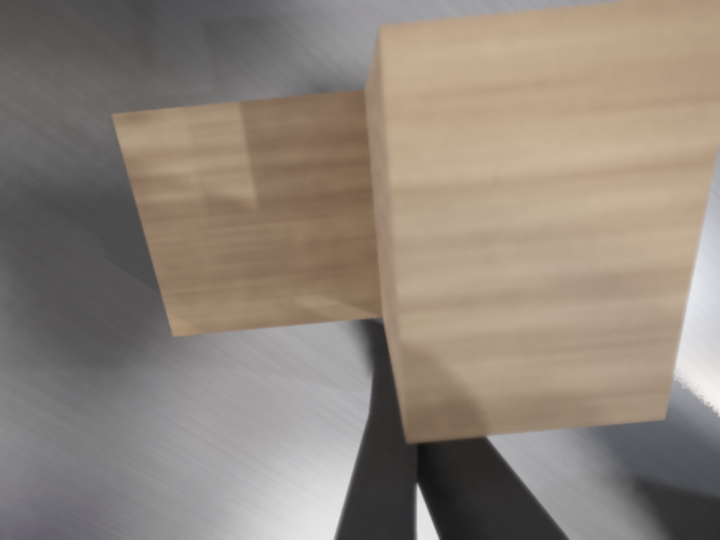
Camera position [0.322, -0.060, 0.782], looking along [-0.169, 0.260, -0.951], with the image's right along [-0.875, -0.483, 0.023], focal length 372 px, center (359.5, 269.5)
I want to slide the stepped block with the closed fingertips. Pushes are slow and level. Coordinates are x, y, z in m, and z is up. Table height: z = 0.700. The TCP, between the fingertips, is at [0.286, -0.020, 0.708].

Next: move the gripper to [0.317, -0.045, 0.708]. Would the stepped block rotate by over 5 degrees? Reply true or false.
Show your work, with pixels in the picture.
The push goes from [402, 387] to [332, 232].
In the picture, it goes mostly up.
The center of mass is at [409, 217]. Projected to the push's height, it's at [401, 208].
The push's line passes left of the center of mass.
Pushing up, left of the center of mass, turns it clockwise.
Answer: true

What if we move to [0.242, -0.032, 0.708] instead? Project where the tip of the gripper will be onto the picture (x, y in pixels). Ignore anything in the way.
[585, 421]

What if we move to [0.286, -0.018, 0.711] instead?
[400, 400]

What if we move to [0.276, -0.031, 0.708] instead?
[465, 366]
